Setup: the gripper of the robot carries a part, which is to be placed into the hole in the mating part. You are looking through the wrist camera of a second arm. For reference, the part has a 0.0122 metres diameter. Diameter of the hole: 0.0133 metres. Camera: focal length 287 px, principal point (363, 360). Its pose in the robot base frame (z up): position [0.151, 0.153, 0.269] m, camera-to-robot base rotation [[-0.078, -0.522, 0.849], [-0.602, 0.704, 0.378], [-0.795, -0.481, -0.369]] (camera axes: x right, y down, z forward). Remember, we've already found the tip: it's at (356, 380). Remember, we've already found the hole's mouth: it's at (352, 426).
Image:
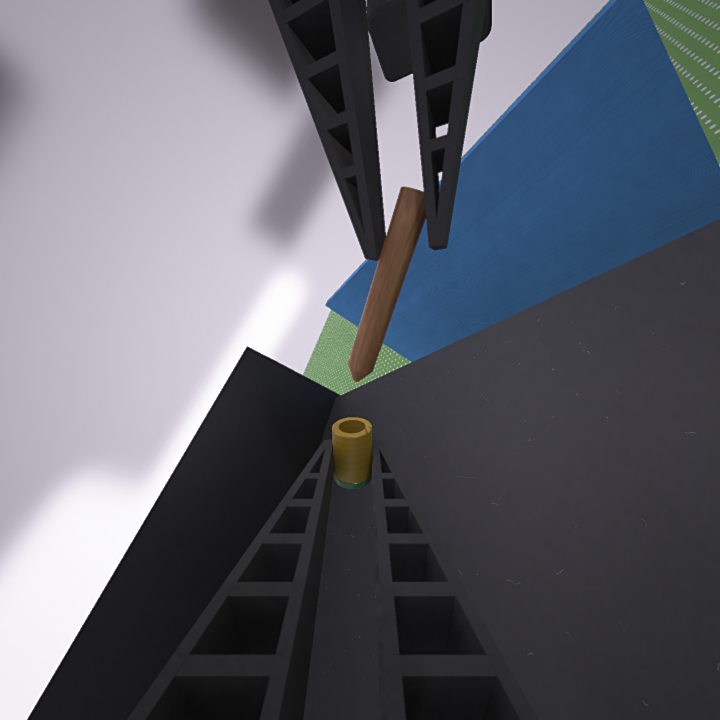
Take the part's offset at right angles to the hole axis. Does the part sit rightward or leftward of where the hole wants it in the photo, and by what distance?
Rightward, 2.4 mm
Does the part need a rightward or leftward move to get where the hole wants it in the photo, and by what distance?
Leftward, 2.4 mm
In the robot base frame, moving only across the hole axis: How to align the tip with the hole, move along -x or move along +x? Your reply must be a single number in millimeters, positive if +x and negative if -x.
0.9
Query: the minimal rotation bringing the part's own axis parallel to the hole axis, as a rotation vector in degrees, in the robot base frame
[-16, 1, 9]
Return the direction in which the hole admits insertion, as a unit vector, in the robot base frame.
[-0.27, 0.77, -0.57]
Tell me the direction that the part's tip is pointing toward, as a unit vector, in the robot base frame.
[-0.11, 0.93, -0.34]
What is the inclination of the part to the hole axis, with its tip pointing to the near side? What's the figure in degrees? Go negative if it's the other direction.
-8
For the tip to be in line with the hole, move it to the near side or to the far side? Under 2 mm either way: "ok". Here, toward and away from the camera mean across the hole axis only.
ok
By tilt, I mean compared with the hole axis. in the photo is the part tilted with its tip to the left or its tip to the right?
left
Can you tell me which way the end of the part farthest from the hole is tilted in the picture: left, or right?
Right
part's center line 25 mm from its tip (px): (371, 331)
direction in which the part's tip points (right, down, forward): [-0.29, 0.88, 0.38]
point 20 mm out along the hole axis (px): (351, 388)
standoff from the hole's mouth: 24.4 mm
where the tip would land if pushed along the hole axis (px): (356, 426)
